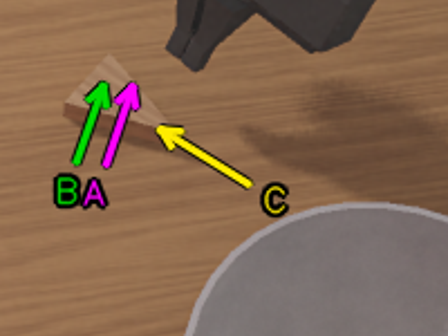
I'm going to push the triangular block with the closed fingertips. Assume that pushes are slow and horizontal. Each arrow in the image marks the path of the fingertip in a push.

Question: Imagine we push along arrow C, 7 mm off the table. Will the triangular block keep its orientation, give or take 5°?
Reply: Yes
